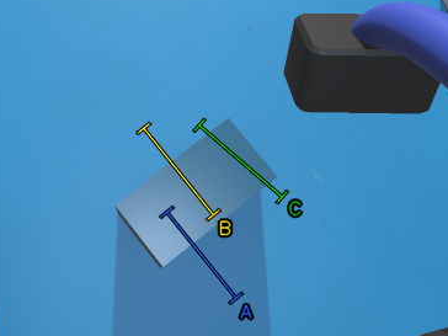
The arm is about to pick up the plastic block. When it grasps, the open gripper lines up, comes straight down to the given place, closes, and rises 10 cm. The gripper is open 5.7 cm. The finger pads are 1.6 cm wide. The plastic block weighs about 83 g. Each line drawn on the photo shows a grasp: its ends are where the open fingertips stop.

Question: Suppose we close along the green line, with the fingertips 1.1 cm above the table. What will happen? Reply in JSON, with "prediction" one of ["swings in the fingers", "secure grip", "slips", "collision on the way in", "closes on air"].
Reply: {"prediction": "secure grip"}
